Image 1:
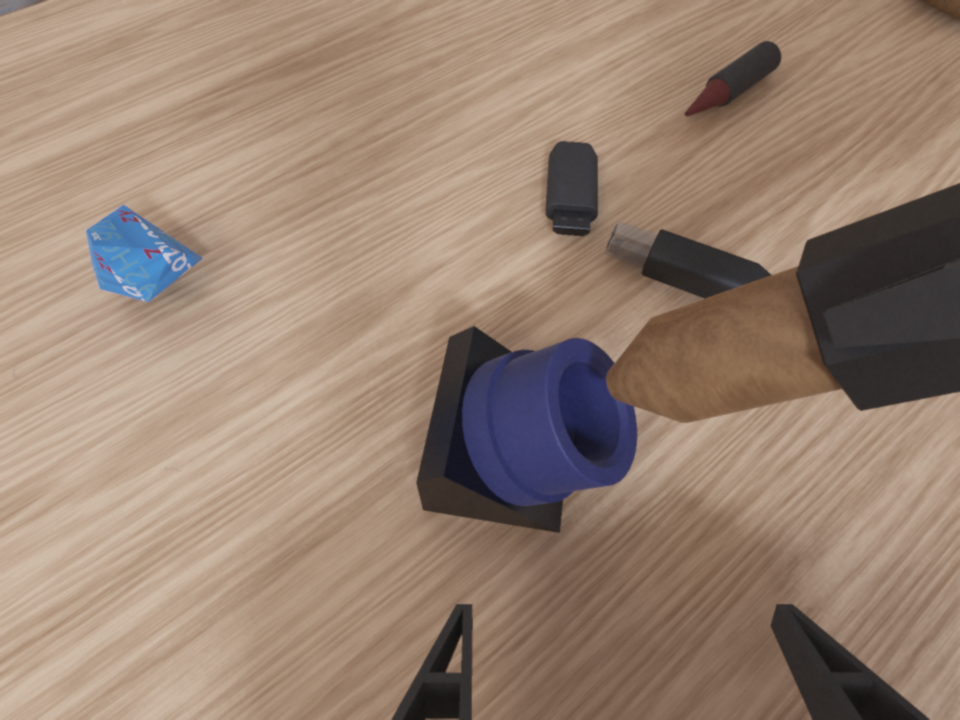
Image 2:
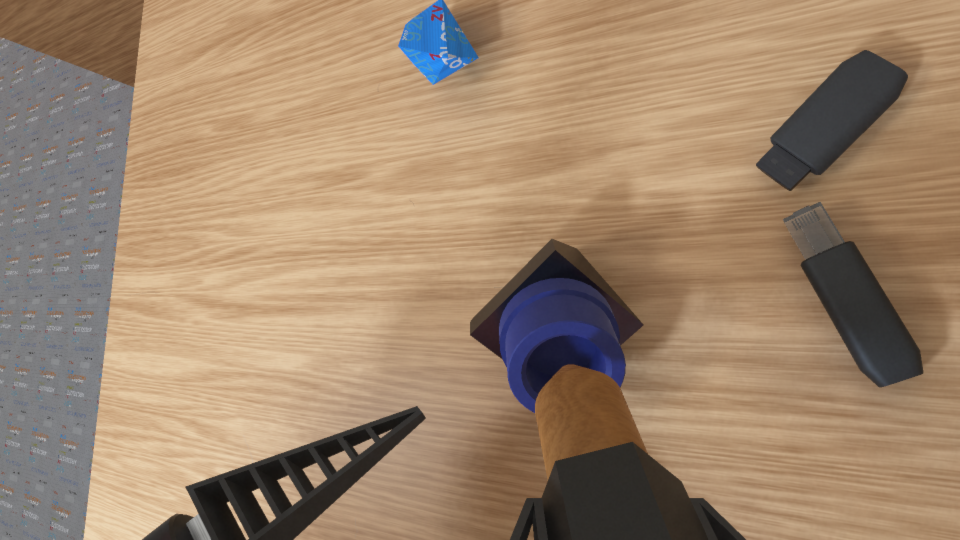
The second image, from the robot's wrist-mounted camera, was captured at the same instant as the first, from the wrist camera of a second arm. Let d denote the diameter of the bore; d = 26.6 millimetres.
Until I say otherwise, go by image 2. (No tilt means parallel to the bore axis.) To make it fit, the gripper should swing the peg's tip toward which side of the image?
Right

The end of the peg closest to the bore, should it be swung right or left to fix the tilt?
It should be swung right.

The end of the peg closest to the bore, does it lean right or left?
It leans left.

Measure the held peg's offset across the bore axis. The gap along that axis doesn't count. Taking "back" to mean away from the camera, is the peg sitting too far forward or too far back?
too far forward
